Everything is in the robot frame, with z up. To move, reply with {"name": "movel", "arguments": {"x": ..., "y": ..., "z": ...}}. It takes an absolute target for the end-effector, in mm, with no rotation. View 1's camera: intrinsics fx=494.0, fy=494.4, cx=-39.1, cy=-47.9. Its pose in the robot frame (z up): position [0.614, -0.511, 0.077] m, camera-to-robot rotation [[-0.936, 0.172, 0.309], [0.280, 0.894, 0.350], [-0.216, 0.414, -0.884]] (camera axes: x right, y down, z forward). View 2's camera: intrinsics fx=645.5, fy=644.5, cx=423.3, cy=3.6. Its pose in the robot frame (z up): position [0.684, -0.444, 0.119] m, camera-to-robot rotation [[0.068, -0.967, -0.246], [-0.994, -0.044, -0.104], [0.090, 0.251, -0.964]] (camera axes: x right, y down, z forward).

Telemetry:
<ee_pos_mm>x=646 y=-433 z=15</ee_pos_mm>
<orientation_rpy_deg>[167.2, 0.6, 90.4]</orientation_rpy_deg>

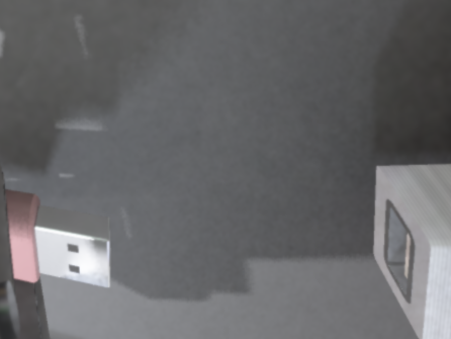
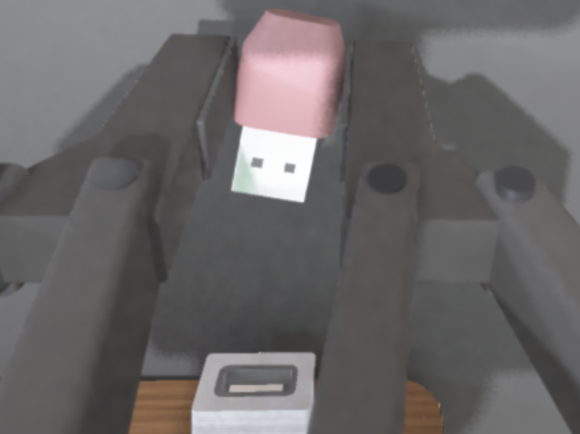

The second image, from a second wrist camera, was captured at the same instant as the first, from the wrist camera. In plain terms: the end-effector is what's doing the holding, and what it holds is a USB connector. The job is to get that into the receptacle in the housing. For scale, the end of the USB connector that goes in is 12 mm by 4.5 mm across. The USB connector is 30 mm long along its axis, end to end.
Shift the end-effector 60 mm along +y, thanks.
{"name": "movel", "arguments": {"x": 646, "y": -373, "z": 15}}
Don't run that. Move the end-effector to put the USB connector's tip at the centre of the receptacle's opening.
{"name": "movel", "arguments": {"x": 605, "y": -431, "z": 12}}
